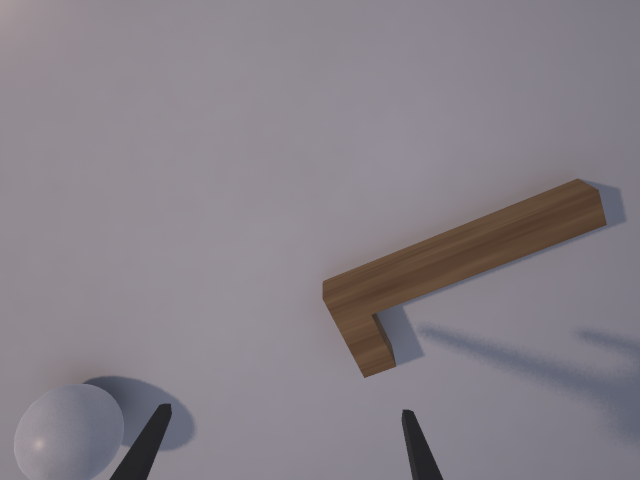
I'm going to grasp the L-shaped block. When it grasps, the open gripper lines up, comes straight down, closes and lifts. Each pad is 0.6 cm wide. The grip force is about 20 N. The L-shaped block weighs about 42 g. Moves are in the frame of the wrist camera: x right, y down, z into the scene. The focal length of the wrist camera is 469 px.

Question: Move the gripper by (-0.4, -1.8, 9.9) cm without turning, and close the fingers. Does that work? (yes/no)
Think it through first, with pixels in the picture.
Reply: Open fingertips: (220, 313) and (364, 317)
Their height above the table: 0.9 cm
Way in: a finger hits the L-shaped block at (365, 324).
Answer: no

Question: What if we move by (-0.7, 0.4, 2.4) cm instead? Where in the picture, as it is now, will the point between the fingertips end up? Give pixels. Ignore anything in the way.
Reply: (272, 400)

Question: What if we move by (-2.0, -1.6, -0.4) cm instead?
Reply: (228, 369)
